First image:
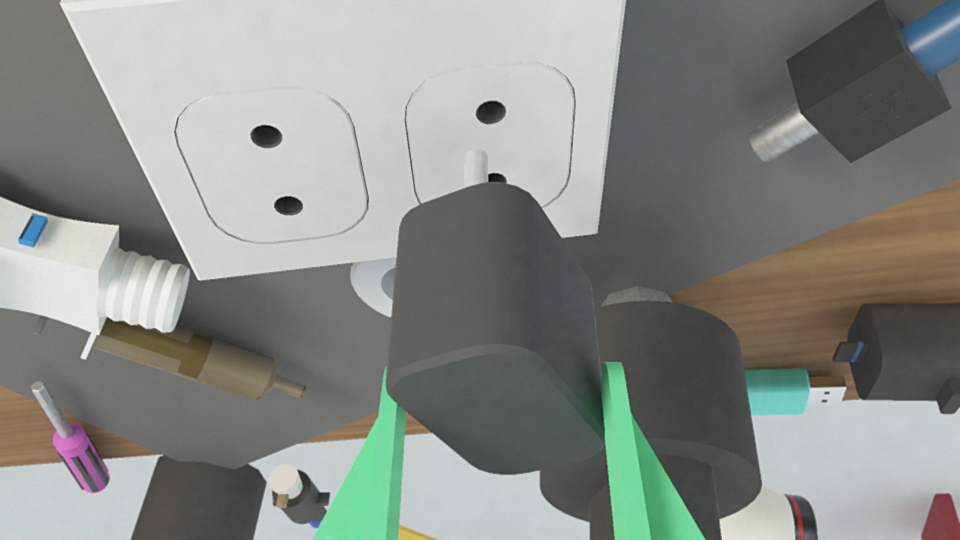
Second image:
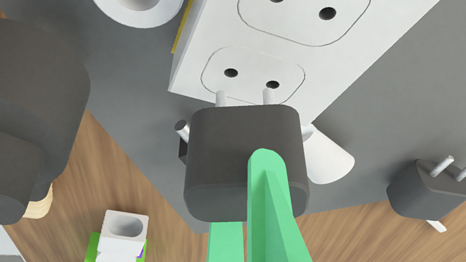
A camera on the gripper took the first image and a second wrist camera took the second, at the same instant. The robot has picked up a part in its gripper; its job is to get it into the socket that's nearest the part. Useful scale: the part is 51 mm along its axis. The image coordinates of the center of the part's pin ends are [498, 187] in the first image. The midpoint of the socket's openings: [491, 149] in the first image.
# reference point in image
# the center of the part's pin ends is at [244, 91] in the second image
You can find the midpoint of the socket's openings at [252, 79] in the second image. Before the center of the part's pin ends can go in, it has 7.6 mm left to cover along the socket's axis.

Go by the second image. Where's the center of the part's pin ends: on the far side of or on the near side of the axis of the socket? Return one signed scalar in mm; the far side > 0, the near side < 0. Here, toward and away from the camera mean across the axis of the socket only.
-0.9
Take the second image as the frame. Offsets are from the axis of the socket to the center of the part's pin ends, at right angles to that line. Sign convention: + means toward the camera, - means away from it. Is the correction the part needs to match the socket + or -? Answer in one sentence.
The correction is -.
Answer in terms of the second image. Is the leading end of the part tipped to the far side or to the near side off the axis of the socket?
Far side
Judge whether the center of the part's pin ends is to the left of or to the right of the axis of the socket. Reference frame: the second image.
Left
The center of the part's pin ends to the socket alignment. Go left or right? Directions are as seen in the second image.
Right
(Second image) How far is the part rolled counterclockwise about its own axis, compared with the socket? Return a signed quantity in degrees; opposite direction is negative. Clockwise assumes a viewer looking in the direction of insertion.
25
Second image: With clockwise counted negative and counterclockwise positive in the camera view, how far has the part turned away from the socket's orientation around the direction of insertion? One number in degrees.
+25°
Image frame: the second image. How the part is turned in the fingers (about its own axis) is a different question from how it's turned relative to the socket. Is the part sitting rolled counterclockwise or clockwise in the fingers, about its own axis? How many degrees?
25° counterclockwise
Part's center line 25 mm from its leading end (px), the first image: [500, 288]
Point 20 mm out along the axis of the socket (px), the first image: [506, 223]
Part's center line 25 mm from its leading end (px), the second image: [245, 140]
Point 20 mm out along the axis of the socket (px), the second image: [251, 118]
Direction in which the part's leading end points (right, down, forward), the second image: [0.00, -0.78, 0.62]
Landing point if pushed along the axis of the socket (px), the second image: [245, 77]
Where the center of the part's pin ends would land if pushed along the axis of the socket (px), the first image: [493, 160]
